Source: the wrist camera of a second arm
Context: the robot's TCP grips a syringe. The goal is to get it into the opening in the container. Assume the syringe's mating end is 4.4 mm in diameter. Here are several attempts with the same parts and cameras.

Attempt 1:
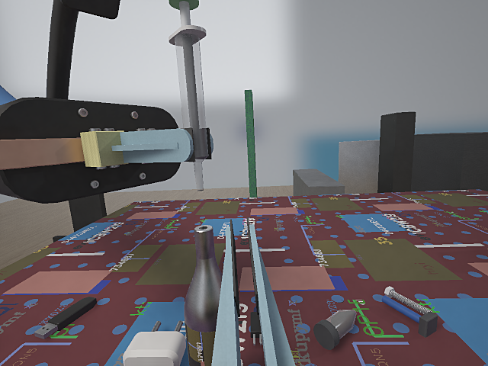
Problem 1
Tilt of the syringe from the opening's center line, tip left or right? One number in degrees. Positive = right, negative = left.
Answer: 0

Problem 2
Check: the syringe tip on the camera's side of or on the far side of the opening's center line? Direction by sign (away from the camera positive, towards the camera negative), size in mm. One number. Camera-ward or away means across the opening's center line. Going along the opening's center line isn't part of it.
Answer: 0.0

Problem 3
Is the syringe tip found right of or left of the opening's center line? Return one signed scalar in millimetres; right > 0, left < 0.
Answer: 0.0
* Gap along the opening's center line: 20.9 mm

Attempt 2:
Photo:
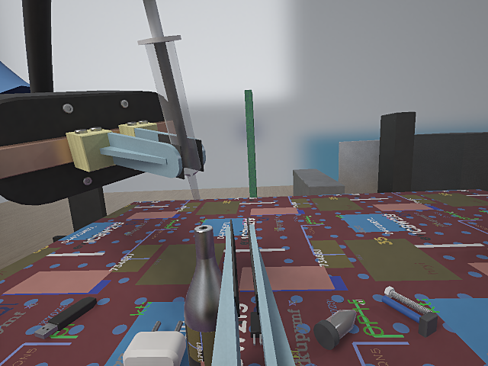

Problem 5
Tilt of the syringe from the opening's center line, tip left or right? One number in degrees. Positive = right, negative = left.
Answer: +7

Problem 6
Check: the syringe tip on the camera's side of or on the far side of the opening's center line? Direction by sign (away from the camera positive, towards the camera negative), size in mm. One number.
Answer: +2.1

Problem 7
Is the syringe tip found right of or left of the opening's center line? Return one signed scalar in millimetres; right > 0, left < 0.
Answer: -2.0
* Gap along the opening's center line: 16.0 mm

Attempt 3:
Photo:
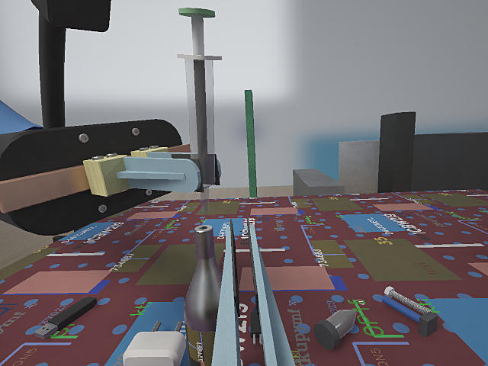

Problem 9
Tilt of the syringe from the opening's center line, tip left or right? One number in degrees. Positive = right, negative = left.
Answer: -2

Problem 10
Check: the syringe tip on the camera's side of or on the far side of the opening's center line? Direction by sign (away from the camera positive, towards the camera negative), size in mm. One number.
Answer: +0.8

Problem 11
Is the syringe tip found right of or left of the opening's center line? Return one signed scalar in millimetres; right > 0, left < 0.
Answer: +1.7
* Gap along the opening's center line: 9.0 mm

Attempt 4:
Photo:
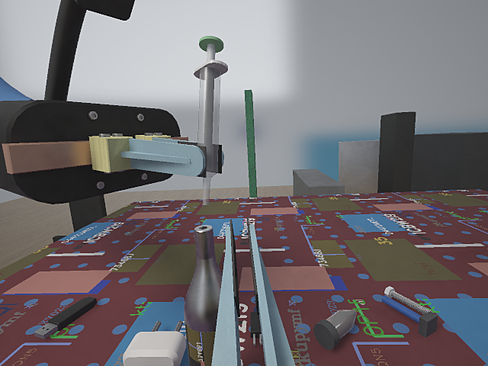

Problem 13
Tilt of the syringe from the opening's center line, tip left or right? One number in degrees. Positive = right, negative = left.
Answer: -7

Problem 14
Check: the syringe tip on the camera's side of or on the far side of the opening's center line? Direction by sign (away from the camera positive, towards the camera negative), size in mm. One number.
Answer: +1.8

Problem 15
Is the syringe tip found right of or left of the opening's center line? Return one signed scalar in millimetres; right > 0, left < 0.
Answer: +2.3
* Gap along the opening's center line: 12.1 mm

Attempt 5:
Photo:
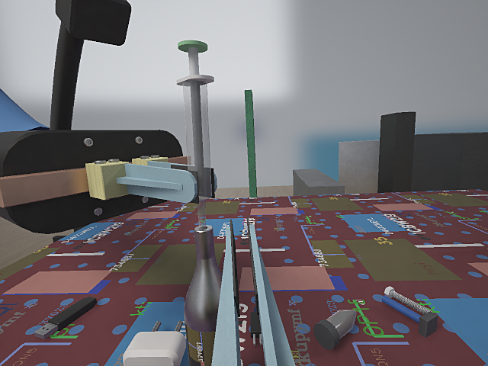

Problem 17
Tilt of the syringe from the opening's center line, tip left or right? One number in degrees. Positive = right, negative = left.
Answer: -2

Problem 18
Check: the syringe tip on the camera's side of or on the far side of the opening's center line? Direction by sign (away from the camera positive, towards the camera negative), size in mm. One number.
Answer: -1.1

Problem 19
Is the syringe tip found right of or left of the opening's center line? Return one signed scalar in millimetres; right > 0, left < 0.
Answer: -0.4
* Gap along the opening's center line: 0.2 mm

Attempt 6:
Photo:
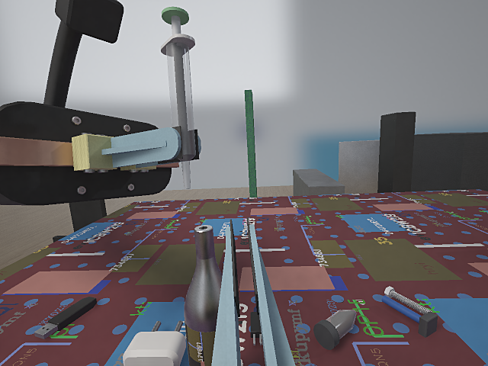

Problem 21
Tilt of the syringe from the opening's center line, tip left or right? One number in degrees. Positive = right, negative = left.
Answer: -1

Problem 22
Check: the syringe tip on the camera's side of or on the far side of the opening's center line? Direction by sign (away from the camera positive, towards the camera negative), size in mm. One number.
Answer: +3.8

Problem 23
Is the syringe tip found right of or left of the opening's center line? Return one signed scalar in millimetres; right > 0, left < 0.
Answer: -6.5
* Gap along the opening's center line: 21.6 mm
